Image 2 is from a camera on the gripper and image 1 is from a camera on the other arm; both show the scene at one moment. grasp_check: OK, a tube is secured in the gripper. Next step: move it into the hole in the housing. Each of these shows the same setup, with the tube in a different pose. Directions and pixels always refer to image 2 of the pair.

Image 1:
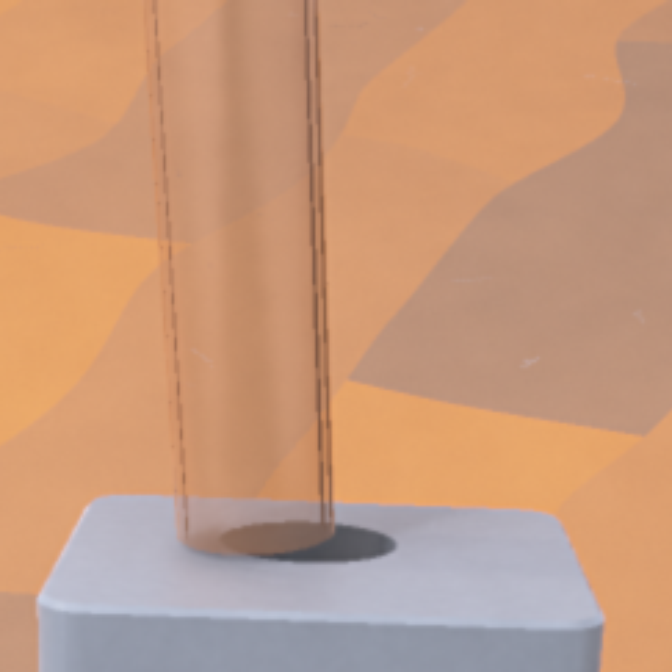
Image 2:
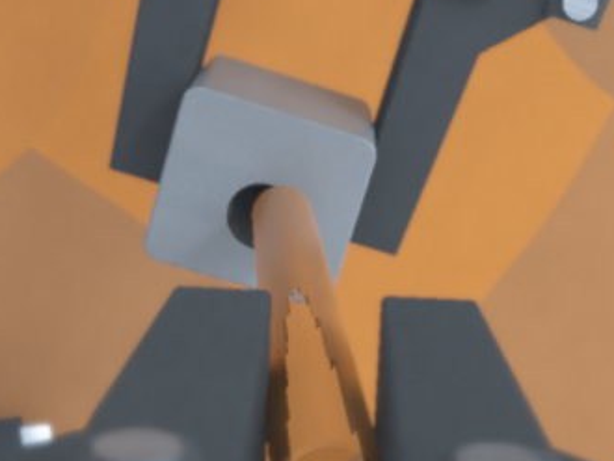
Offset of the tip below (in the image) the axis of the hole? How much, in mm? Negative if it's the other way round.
-0.3

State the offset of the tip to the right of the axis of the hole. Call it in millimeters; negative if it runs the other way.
+3.0
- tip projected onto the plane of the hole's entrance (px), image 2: (282, 214)
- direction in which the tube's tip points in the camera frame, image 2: [-0.12, -0.30, 0.95]

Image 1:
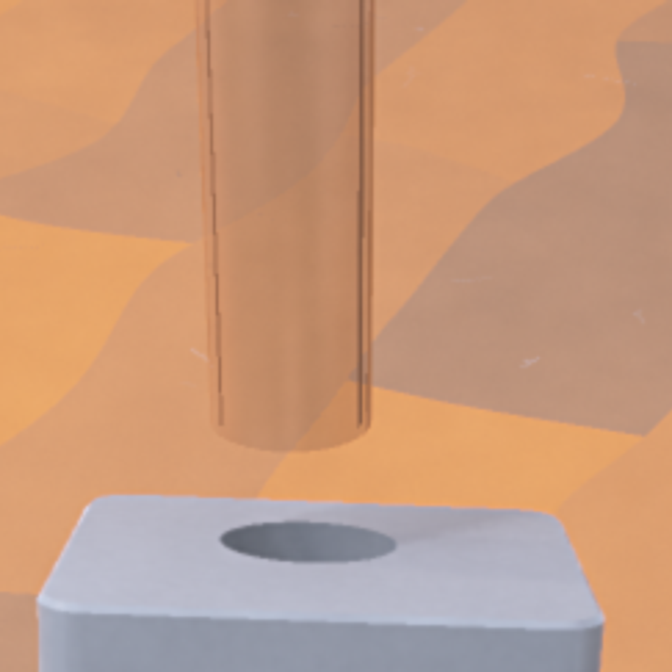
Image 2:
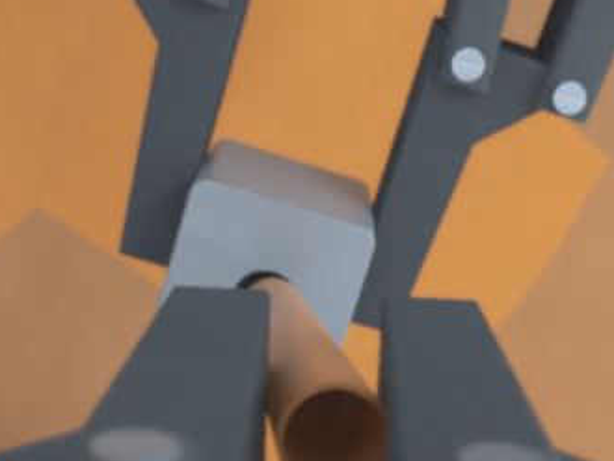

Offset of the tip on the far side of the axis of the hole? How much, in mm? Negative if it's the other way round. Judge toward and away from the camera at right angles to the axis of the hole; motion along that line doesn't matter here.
-1.3

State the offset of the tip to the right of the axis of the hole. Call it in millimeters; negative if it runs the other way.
+1.2
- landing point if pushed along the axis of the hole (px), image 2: (274, 294)
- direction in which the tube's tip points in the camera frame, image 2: [-0.14, -0.14, 0.98]
